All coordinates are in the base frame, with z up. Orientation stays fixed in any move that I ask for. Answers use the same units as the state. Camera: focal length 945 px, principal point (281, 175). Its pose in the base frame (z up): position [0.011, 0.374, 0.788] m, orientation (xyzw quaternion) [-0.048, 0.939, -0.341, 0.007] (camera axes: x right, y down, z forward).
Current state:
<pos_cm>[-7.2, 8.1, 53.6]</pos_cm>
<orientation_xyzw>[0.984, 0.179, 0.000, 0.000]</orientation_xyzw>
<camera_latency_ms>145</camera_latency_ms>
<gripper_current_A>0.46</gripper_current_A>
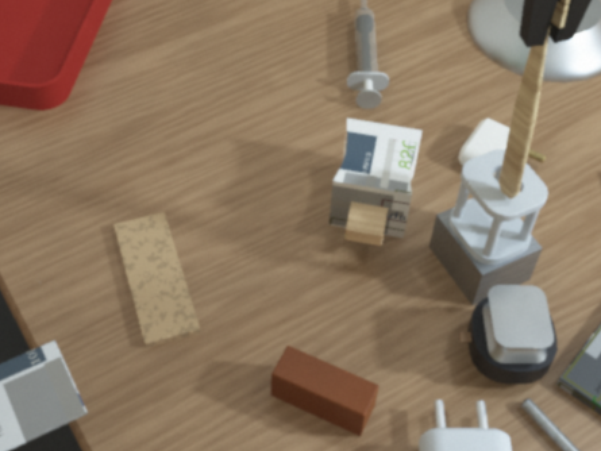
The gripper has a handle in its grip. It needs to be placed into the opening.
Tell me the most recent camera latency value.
145 ms
